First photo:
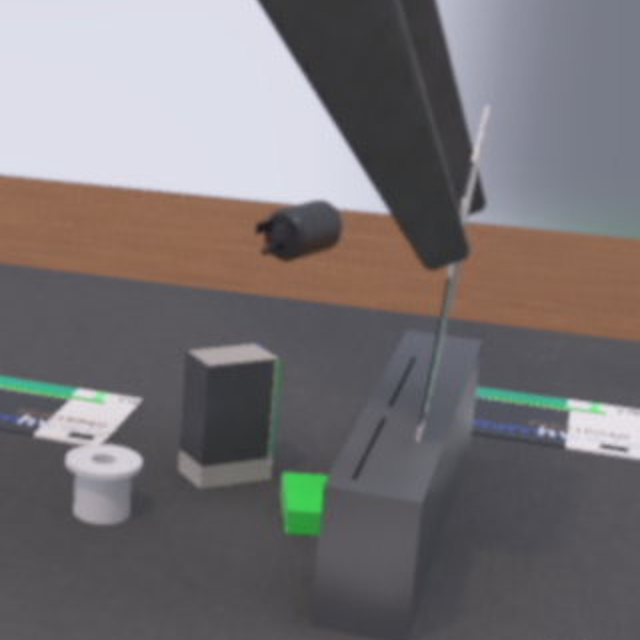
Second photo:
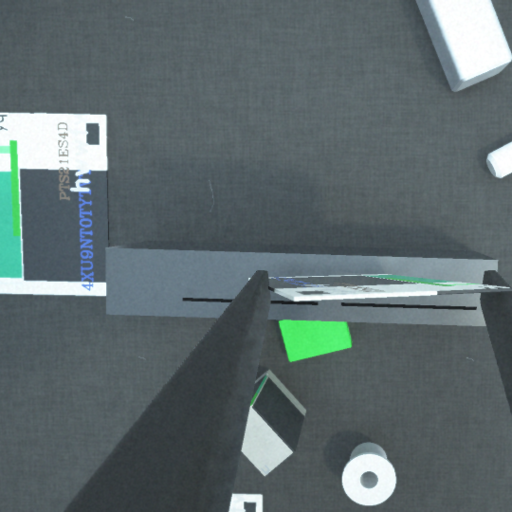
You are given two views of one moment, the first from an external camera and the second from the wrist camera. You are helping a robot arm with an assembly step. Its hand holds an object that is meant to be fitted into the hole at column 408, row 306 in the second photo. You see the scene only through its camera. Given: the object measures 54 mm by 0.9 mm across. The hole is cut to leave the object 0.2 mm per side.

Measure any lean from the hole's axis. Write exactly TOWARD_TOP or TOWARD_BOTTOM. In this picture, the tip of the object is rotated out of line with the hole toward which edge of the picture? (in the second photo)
TOWARD_BOTTOM
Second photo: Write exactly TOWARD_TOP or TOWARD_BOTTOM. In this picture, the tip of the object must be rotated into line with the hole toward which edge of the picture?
TOWARD_TOP
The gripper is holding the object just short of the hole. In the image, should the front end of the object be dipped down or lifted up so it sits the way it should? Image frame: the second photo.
up
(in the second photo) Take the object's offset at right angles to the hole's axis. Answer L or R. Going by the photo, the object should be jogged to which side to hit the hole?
R
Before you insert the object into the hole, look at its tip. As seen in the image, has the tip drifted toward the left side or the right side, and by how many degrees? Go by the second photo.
The left side, 18.4 degrees
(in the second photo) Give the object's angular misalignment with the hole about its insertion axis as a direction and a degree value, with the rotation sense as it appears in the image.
anticlockwise 1.8 deg
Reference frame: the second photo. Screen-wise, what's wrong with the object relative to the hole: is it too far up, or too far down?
It's too far up on the screen.
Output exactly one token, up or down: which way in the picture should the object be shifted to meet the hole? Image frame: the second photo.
down
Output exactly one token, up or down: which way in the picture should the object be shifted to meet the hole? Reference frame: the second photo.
down
